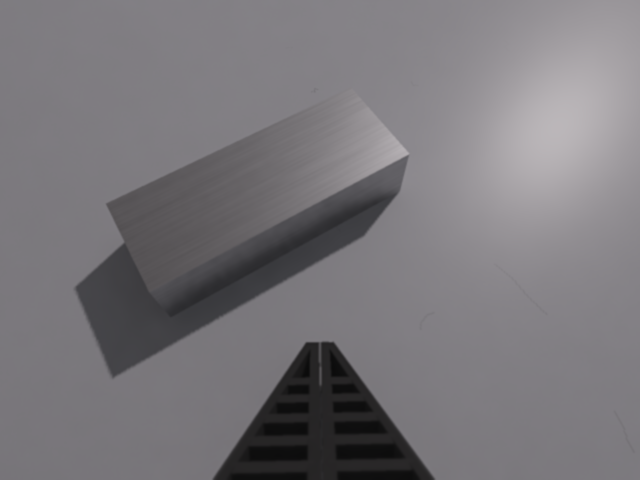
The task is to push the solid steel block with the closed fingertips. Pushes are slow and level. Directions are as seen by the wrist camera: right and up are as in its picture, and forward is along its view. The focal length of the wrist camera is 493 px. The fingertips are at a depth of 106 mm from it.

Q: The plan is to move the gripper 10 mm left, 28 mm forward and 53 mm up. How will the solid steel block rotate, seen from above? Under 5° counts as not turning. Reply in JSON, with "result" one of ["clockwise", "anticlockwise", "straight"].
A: {"result": "anticlockwise"}

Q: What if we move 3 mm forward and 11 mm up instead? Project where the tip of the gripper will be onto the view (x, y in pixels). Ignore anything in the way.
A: [320, 306]

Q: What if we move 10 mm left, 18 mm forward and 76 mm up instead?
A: [280, 39]
